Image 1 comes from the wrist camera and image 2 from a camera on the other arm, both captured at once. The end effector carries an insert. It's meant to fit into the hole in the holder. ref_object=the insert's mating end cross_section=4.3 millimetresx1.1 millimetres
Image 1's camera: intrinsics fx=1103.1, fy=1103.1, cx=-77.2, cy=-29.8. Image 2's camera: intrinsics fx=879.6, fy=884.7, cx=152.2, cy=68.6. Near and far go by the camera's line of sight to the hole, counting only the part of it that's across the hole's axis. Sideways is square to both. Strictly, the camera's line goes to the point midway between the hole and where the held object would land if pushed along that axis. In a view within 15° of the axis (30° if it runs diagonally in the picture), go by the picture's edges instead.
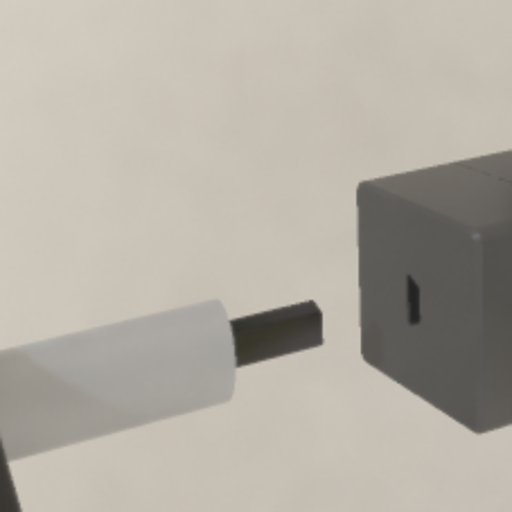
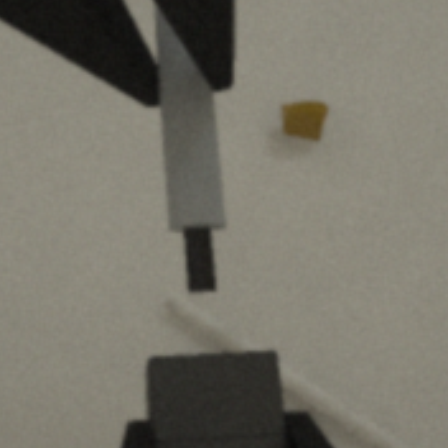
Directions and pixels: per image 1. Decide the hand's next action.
It's lined up and straight, so push it straight in.
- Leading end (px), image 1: (318, 325)
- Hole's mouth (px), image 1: (413, 302)
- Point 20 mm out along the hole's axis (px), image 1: (209, 353)
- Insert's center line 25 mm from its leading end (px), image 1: (43, 396)
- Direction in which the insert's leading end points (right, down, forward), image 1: [0.95, -0.12, 0.29]
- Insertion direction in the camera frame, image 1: [0.95, -0.12, 0.29]
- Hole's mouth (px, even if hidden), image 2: (208, 361)
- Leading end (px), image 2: (202, 291)
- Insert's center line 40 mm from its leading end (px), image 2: (182, 47)
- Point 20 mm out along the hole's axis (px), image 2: (196, 222)
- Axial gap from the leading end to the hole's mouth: 9.6 mm
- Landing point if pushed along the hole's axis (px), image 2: (208, 361)
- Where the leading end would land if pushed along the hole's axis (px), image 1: (413, 301)
